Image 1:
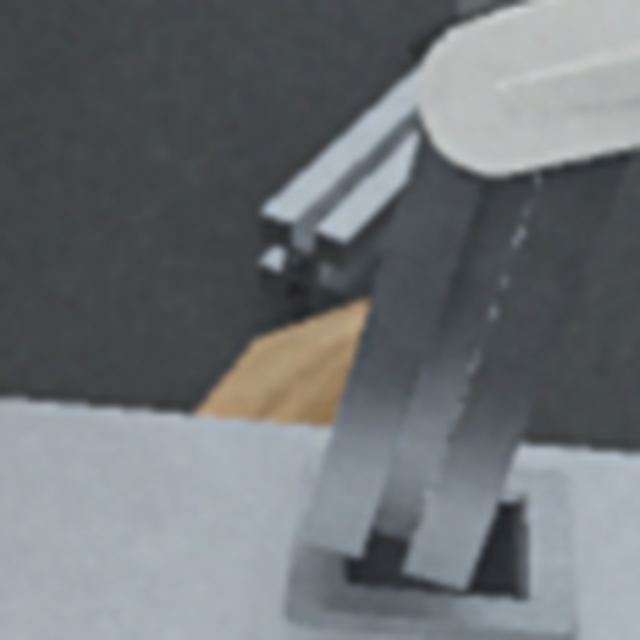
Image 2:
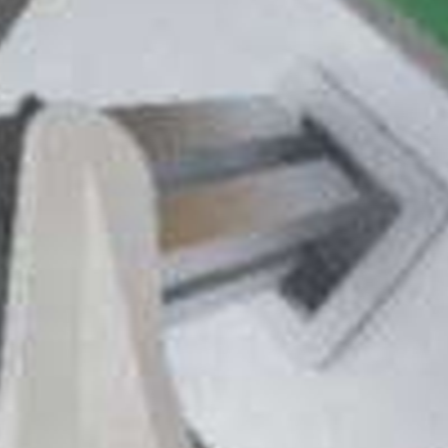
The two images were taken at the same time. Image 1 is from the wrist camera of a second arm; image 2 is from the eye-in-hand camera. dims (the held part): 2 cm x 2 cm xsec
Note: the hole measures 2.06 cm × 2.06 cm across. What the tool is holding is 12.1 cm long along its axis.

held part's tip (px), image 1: [396, 513]
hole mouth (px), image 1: [433, 535]
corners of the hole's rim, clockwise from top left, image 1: [353, 480], [519, 495], [520, 595], [343, 578]
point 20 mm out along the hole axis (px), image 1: [452, 393]
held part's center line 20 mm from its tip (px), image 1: [441, 379]
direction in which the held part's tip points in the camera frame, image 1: [-0.19, 0.71, 0.68]
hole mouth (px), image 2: [304, 214]
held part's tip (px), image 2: [271, 192]
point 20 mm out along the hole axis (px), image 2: [228, 207]
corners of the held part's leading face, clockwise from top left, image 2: [271, 93], [363, 197], [271, 290], [186, 187]
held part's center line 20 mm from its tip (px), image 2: [202, 208]
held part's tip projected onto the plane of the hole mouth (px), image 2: [282, 194]
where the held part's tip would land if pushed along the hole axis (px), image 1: [394, 533]
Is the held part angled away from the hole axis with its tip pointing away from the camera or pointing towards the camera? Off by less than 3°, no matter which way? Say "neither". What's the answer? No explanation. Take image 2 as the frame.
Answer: away
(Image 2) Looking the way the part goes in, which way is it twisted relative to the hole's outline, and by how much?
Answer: Clockwise, 7°
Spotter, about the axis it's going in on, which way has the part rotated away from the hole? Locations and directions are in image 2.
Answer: Clockwise
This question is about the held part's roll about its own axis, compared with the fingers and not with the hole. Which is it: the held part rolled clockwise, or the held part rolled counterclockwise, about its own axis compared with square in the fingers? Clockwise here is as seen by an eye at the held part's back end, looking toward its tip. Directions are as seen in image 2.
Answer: counterclockwise
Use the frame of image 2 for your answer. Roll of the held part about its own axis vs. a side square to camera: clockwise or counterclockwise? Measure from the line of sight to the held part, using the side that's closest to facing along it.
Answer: counterclockwise
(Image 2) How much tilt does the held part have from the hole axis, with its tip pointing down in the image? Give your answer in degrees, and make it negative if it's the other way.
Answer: -9
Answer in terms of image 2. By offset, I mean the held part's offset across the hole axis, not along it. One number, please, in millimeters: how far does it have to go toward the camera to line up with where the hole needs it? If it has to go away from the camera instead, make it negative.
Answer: +4.1 mm
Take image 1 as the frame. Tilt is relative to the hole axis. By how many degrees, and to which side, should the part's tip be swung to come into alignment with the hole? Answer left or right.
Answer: 10 degrees, right
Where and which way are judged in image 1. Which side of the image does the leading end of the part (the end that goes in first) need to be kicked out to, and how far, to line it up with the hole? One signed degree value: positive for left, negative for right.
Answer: -10°
